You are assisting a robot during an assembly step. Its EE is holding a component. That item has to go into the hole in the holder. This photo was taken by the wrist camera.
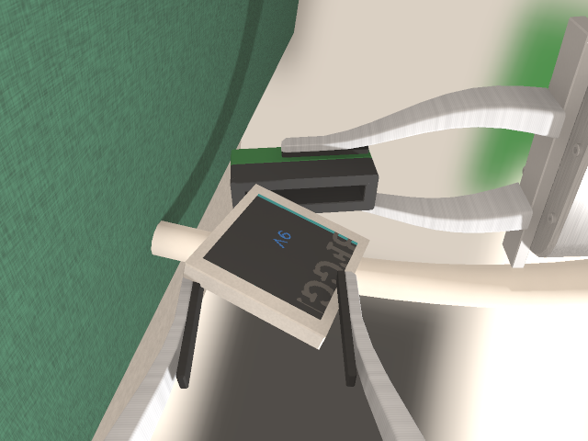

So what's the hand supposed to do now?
Swing the component's rear end 27 deg right and 10 deg away from the camera, pivoting on its leading end. Twist it 15 deg counterclockwise, as seen from its rear end. Shift the component 3 mm away from the camera. Then push it straight in.
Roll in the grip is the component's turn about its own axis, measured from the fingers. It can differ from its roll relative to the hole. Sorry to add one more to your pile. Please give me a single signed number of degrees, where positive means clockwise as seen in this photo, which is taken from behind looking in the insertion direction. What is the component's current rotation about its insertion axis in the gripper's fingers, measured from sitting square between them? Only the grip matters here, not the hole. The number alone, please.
16
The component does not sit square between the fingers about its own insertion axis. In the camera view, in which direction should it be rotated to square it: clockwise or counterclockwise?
Counterclockwise
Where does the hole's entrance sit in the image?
(305, 196)
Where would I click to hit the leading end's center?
(309, 217)
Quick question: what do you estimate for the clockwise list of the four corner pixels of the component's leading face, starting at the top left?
(257, 184), (368, 239), (363, 250), (253, 196)
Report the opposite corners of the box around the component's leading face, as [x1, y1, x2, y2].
[253, 184, 368, 250]
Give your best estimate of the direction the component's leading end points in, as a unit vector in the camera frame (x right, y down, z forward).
[0.38, -0.55, 0.74]
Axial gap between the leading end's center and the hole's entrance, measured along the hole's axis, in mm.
17 mm
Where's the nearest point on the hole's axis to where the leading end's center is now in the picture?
(309, 223)
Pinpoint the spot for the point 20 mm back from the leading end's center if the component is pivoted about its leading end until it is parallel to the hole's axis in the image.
(316, 255)
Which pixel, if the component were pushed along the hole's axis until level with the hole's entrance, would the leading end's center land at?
(305, 190)
